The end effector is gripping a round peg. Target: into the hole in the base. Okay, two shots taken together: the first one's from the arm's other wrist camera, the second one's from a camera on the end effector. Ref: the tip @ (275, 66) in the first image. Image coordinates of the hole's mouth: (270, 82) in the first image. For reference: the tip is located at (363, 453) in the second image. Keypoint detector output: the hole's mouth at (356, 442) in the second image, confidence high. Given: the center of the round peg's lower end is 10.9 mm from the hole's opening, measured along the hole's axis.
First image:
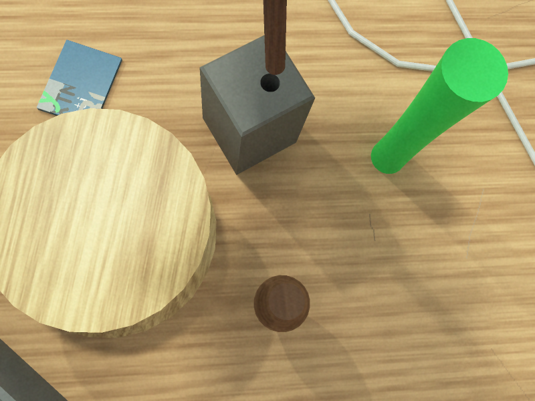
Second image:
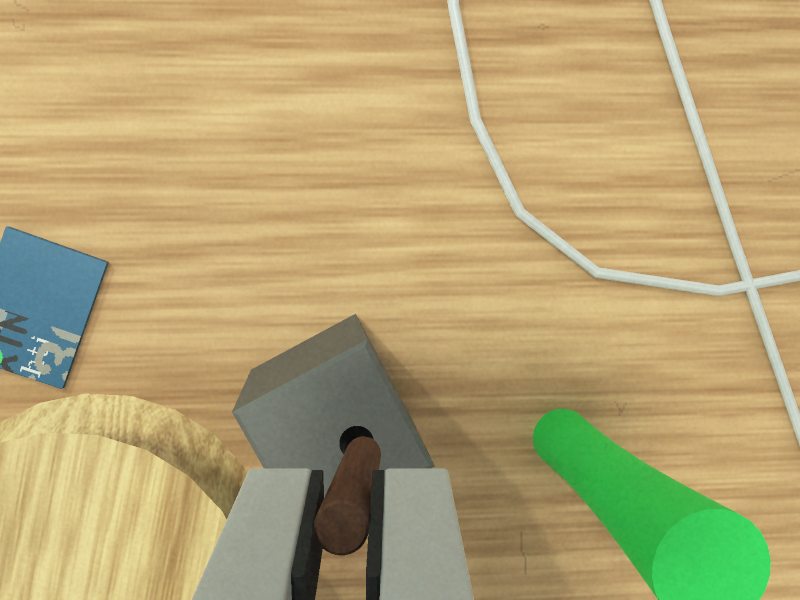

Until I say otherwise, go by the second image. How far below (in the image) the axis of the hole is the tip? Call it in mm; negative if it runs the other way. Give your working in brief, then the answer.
Tip at (363, 453), hole at (356, 442)
Gap along the axis ≈ 10.9 mm
Pushed straight in, it lands at (360, 439)
Its miss has a component of 3.6 px up in the image
Scale that way ≈ 5.19 px/mm
Offset = 3.6 / 5.19 = 0.7 mm
=> -0.7

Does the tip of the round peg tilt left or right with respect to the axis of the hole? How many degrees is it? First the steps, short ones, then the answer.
Tip at (363, 453)
50 mm back along its center line: (345, 513)
If it were straight, that would be at (384, 559)
The difference has a component of 38.9 px left
At about 8.24 px/mm, that's 38.9 / 8.24 = 4.7 mm
Its tail end leans asin(4.7 / 50) = 5° that way, so its tip points right
=> right, 5°

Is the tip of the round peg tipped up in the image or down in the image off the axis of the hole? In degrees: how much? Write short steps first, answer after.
Tip at (363, 453)
50 mm back along its center line: (345, 513)
If it were straight, that would be at (384, 559)
The difference has a component of 45.7 px up in the image
At about 8.02 px/mm, that's 45.7 / 8.02 = 5.7 mm
Its tail end leans asin(5.7 / 50) = 7° that way, so its tip points down in the image
=> down, 7°

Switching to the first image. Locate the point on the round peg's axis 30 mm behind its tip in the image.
(275, 7)

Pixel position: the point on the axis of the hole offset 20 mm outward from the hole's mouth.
(276, 55)

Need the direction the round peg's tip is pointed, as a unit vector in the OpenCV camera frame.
[0.01, 0.32, 0.95]

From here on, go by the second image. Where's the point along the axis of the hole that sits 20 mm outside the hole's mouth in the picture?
(362, 472)

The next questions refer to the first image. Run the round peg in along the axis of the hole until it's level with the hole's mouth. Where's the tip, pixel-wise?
(272, 80)
